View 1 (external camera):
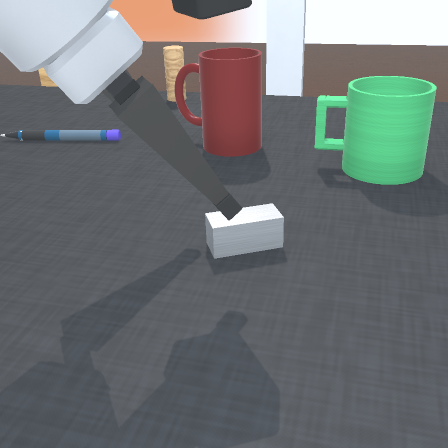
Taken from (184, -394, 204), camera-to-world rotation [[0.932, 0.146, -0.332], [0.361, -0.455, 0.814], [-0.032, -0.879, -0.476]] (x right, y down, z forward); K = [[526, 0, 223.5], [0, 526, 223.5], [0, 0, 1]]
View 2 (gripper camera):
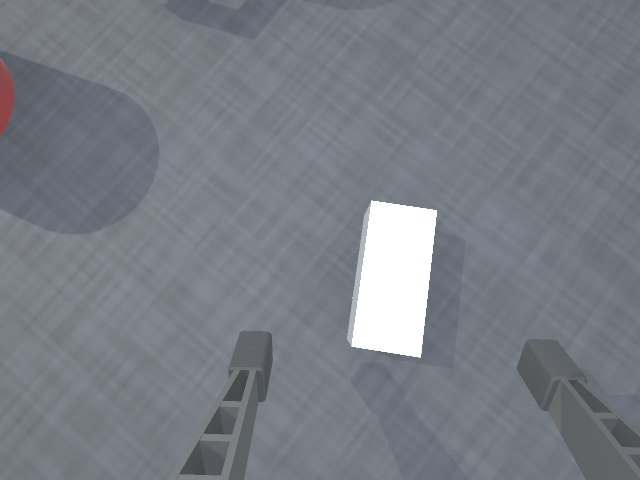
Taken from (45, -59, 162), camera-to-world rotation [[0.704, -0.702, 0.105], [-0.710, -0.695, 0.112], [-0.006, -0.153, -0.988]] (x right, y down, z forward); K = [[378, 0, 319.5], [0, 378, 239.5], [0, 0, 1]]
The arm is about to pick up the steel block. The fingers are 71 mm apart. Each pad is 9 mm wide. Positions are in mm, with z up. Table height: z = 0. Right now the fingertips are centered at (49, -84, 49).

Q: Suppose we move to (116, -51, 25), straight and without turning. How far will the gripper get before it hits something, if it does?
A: All the way

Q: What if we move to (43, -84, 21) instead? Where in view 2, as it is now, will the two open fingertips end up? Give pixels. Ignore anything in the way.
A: (270, 349) and (467, 354)

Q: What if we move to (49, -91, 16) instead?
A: (297, 349) and (488, 354)
